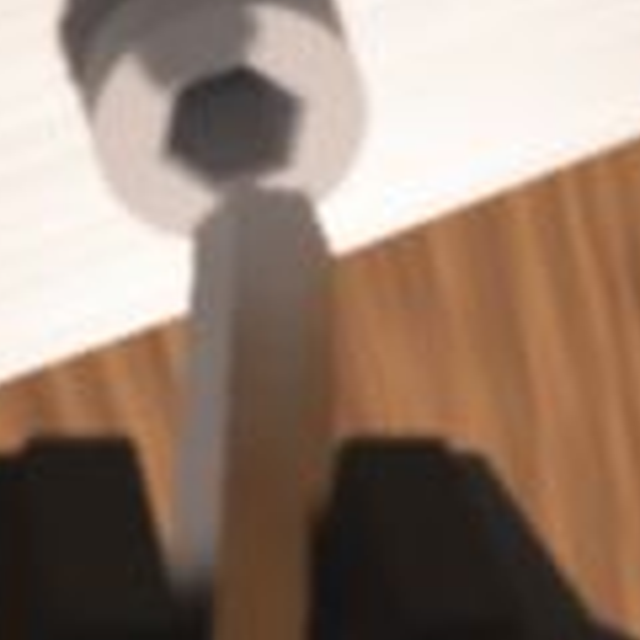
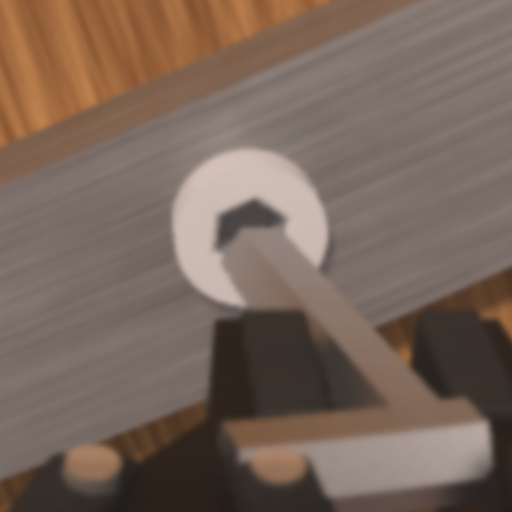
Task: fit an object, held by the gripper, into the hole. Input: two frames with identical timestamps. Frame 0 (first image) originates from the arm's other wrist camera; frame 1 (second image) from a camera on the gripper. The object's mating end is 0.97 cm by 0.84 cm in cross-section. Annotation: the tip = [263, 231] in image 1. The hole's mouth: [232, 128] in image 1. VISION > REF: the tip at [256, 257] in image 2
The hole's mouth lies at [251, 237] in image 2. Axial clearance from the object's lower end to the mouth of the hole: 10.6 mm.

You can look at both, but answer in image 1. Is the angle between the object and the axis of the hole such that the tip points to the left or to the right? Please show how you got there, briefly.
Tip at [263, 231]
30 mm back along its center line: [253, 538]
If it were straight, that would be at [349, 523]
The difference has a component of 96.3 px to the left
At about 17.36 px/mm, that's 96.3 / 17.36 = 5.5 mm
Its tail end leans asin(5.5 / 30) = 11° that way, so its tip points to the right
Answer: right

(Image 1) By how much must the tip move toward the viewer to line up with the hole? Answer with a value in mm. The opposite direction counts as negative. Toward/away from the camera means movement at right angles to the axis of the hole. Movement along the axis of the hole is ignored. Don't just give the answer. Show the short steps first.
Image 1: tip at [263, 231], hole at [232, 128]
Image 2: tip at [256, 257], hole at [251, 237]
Let g be the gap along the axis, d the offset away from image 1's camera, and s the offset to the right in image 1
s ≈ 0.0 mm
In image 1 it looks 7.3 mm out along the axis: 0.55 g + 0.84 d = 7.3
In image 2 it looks 2.6 mm out along the axis: 0.4 g - 0.91 d + 0.06 s = 2.6
Solving: g = 10.6 mm, d = 1.8 mm
Answer: 1.8
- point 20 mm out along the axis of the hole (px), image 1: [281, 291]
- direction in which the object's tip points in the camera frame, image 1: [0.14, -0.53, 0.84]
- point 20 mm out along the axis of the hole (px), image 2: [269, 303]
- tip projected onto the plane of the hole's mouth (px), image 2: [247, 225]
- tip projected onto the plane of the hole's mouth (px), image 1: [237, 149]

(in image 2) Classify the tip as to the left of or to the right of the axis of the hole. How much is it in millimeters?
left, 0.1 mm
